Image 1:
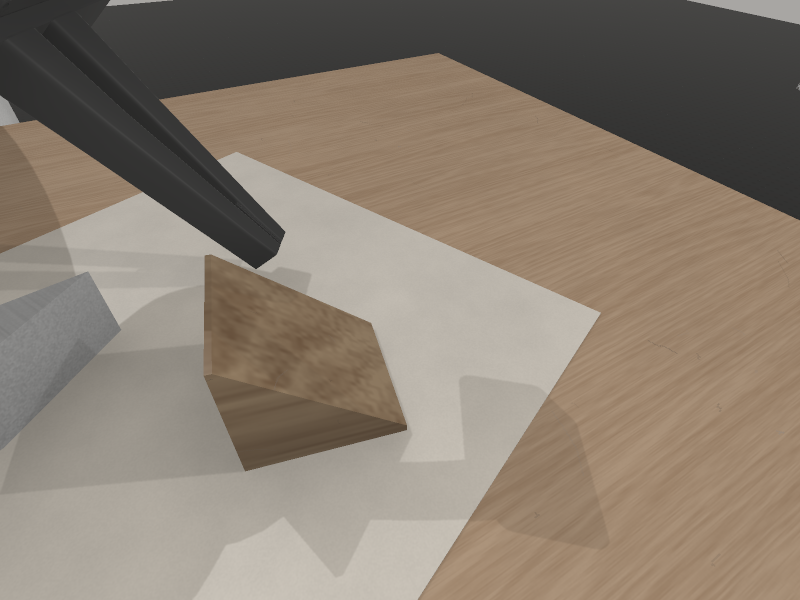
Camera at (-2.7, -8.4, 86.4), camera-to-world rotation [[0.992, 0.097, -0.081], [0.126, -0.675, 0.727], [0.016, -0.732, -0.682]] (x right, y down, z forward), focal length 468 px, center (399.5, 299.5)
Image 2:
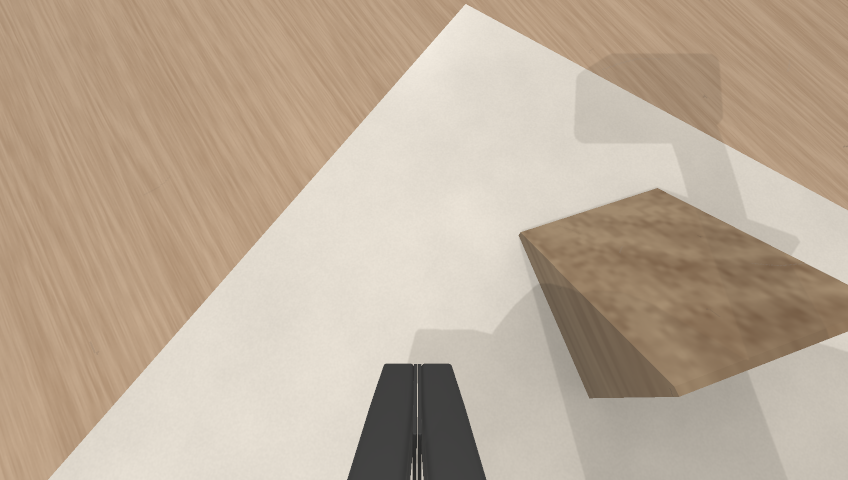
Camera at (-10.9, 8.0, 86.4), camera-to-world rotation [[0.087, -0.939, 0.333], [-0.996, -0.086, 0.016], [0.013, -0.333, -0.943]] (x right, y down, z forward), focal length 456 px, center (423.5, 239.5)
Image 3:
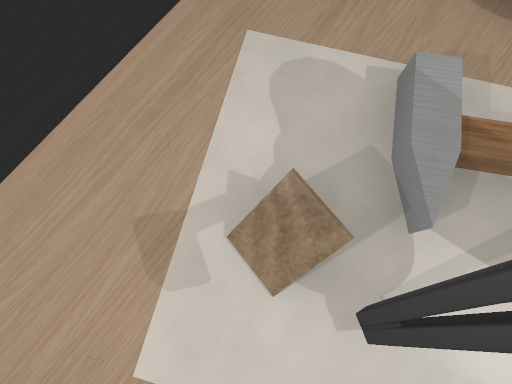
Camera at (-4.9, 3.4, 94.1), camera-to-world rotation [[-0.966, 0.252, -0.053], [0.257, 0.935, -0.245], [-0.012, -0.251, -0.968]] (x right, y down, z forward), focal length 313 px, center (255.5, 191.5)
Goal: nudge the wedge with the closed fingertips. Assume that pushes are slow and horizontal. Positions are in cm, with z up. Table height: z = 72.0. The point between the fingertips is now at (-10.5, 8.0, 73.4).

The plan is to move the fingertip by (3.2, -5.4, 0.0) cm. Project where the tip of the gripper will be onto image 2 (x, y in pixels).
(612, 290)

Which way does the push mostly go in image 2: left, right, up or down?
right

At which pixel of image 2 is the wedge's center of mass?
(662, 299)

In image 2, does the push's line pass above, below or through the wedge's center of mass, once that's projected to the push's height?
Above it

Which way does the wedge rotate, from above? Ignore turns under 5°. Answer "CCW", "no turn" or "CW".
CW
